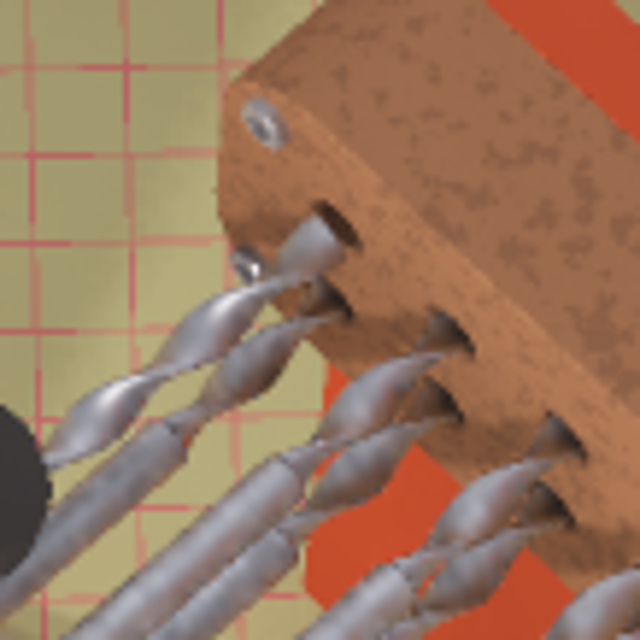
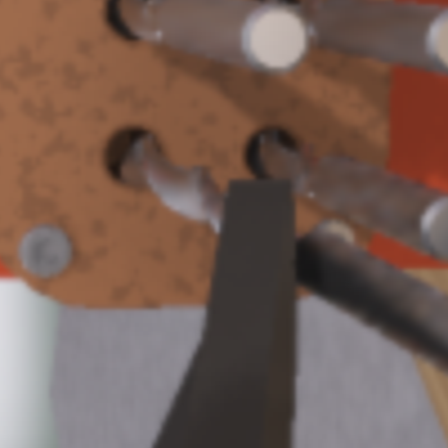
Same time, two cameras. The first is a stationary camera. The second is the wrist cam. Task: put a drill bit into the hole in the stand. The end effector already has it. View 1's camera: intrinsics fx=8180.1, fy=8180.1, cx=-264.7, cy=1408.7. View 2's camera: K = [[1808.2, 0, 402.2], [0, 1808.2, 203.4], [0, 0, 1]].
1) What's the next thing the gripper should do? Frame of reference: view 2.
Tilt the drill bit's tail end 11.2° to the left and 7.0° toward the top of the picture, pivoting on its leading end. Then slide it straight in.
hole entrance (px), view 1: (337, 229)
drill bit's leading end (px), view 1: (331, 235)
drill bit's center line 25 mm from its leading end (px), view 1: (80, 433)
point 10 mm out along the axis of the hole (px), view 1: (246, 309)
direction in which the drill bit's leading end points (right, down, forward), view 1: [0.78, -0.62, -0.02]
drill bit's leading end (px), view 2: (136, 157)
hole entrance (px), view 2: (134, 156)
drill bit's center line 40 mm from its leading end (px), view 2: (369, 290)
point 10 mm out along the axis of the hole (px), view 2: (159, 170)
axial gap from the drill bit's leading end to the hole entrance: 0.7 mm
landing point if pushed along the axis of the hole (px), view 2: (135, 156)
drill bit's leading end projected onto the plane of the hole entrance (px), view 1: (337, 229)
